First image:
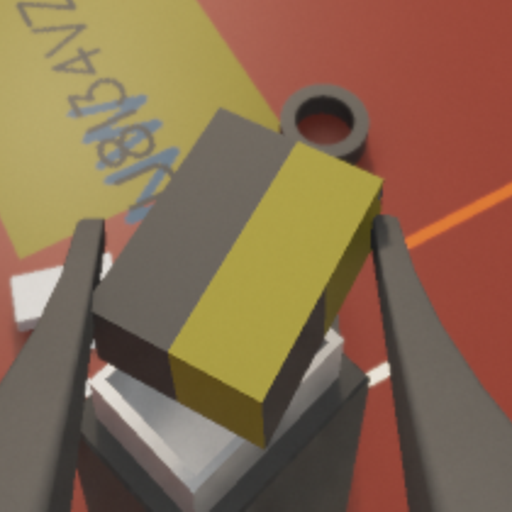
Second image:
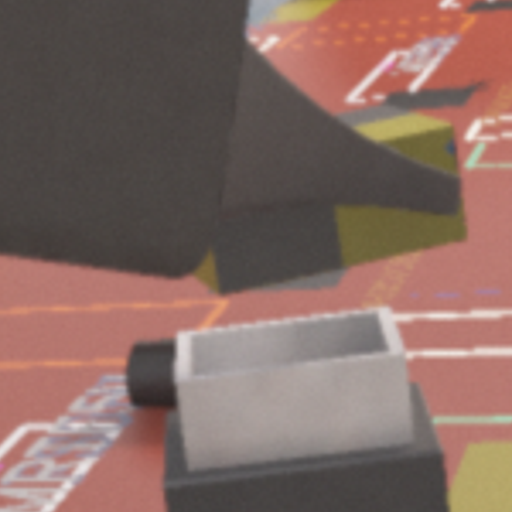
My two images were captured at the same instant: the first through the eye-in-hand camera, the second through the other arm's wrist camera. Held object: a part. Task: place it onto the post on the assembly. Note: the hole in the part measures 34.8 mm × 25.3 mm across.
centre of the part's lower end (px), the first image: [243, 296]
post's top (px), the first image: [218, 360]
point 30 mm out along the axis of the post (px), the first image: [215, 267]
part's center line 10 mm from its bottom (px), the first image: [240, 264]
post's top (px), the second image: [286, 342]
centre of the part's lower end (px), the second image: [314, 251]
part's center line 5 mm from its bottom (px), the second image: [309, 218]
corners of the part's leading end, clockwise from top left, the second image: [169, 260], [397, 209], [468, 240], [219, 297]
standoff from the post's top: 13.5 mm
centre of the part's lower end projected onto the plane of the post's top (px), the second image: [324, 338]
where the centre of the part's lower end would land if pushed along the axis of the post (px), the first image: [243, 336]

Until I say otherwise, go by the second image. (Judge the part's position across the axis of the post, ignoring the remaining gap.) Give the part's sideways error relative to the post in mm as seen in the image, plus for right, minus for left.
+5.6 mm

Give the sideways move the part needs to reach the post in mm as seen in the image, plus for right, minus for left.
-5.6 mm

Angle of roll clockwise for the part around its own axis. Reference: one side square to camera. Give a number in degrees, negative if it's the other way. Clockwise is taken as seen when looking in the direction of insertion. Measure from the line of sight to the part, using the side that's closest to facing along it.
-17

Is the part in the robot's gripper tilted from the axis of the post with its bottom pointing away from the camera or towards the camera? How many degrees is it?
1° towards

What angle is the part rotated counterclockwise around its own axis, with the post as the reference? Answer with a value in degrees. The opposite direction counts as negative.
16

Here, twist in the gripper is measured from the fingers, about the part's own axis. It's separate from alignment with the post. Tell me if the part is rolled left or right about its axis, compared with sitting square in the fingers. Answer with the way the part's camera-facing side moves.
left

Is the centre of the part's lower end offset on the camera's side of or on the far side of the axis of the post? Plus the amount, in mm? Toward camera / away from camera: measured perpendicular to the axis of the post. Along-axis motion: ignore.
0.1 mm to the far side

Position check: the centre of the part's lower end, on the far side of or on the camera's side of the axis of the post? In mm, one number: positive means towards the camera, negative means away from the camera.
-0.1

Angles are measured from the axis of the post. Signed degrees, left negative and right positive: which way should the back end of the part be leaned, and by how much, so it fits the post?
+2°

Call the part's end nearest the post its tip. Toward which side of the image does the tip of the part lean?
Right

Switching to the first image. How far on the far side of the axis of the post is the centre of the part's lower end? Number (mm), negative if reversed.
3.9

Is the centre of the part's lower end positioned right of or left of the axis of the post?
right

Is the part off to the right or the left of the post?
It's off to the right.
